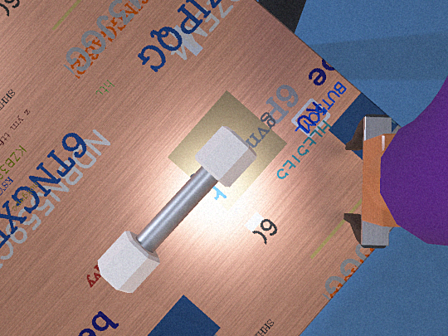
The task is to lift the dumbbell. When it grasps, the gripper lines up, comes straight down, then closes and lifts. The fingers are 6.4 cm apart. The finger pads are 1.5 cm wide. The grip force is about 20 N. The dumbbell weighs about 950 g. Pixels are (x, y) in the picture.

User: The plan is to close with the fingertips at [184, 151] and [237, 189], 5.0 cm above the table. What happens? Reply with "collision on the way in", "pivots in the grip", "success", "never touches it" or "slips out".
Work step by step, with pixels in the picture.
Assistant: Way in: clear.
Between the pads: nothing. They close 0.7 cm short of it.
Answer: never touches it
